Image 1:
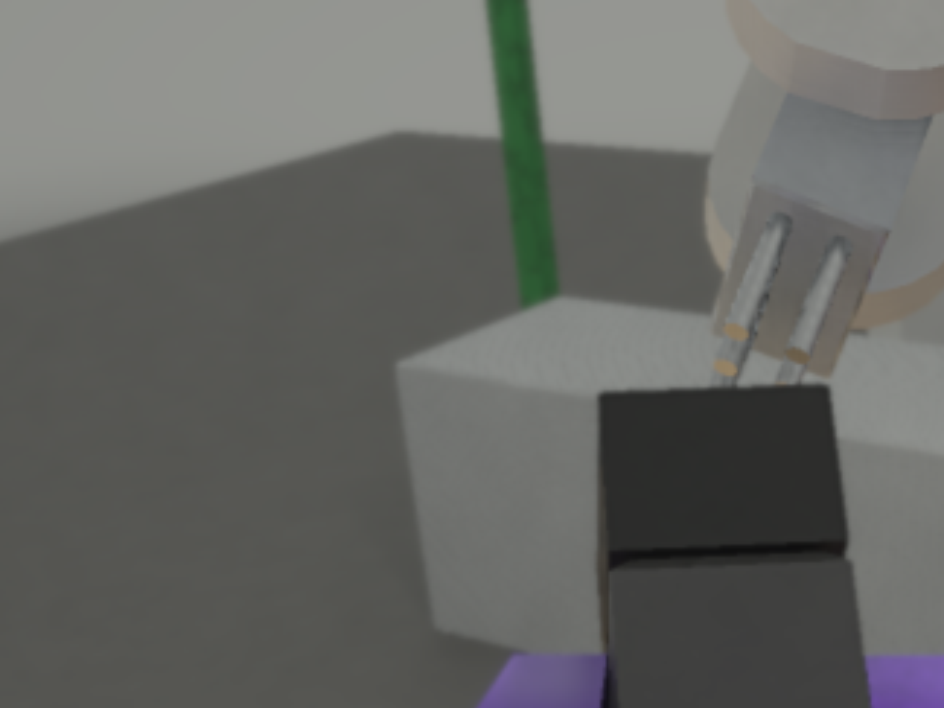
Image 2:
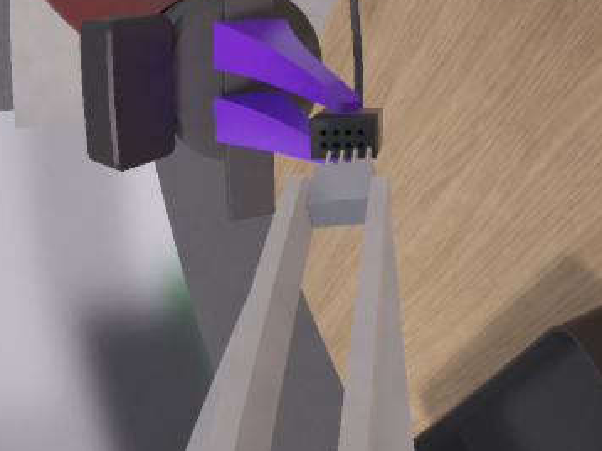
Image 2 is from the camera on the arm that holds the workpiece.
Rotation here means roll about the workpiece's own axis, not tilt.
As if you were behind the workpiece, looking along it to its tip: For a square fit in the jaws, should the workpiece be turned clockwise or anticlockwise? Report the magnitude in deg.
6° clockwise
